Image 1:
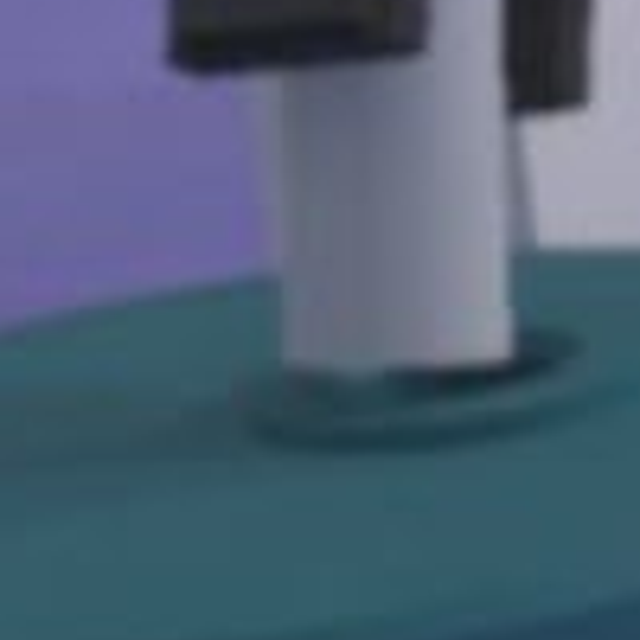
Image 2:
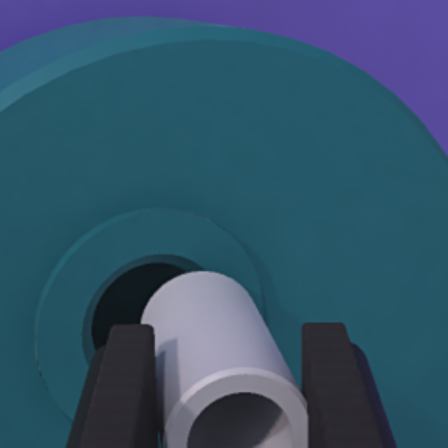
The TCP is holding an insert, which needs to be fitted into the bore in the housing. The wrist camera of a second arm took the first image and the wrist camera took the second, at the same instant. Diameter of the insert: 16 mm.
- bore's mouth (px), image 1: (447, 363)
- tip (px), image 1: (396, 359)
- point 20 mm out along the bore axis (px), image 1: (410, 96)
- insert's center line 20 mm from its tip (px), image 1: (388, 81)
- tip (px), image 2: (199, 328)
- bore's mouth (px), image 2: (155, 326)
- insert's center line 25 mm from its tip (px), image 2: (234, 427)
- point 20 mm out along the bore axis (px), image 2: (210, 393)
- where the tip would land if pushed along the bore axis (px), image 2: (194, 323)
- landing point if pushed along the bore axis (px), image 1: (400, 385)
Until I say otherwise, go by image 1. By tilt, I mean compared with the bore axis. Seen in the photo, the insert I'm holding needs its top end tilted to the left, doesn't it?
Yes
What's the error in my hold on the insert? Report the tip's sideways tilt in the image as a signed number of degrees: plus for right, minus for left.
-6°
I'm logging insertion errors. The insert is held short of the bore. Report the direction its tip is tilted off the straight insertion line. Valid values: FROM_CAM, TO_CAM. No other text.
TO_CAM
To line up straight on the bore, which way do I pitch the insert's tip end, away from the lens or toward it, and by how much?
Away from the lens, 11°
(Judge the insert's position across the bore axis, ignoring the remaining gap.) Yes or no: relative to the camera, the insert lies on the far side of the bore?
No
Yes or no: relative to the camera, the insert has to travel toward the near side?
No
